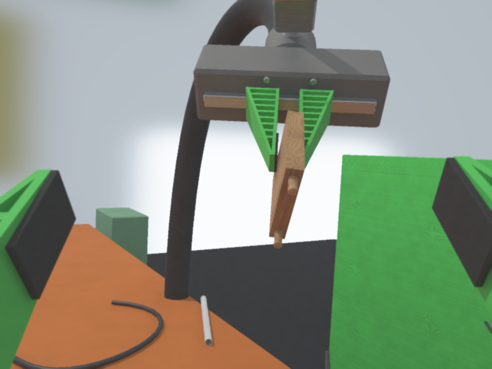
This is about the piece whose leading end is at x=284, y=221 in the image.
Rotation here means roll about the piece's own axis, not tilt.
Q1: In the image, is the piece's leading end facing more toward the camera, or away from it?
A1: toward
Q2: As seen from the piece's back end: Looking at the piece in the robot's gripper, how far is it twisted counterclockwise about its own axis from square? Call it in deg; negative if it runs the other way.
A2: 8
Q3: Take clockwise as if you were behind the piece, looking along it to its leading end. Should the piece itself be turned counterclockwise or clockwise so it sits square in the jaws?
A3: clockwise
